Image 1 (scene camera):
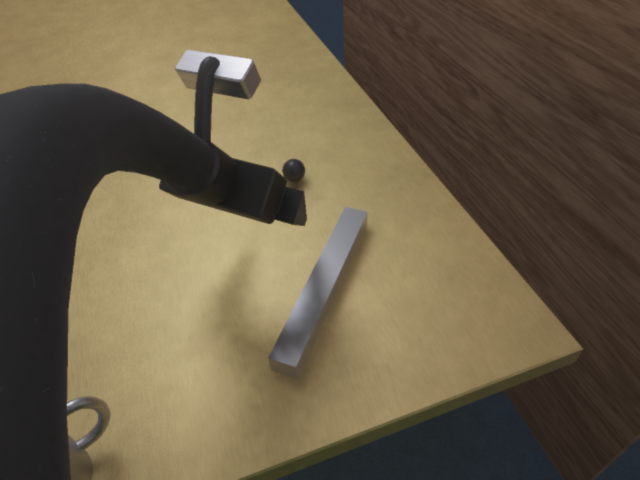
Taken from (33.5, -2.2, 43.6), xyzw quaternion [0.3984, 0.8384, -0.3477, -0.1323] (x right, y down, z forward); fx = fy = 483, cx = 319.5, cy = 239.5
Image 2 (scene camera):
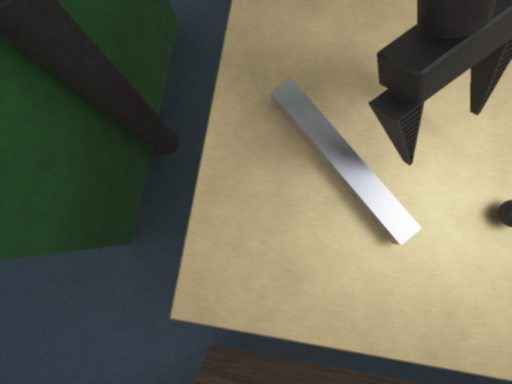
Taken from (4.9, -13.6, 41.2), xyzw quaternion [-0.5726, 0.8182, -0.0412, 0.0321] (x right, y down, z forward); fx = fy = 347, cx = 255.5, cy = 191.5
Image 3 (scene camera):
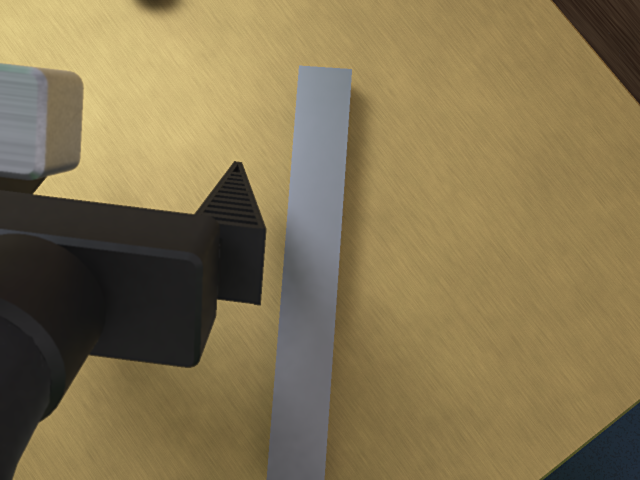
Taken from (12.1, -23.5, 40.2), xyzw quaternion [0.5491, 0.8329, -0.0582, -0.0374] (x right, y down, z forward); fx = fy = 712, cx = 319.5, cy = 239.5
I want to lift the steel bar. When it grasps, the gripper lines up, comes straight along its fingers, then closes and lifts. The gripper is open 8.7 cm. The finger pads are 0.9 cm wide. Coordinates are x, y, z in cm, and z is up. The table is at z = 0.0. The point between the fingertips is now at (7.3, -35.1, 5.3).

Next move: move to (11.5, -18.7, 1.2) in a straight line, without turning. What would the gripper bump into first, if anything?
The steel bar
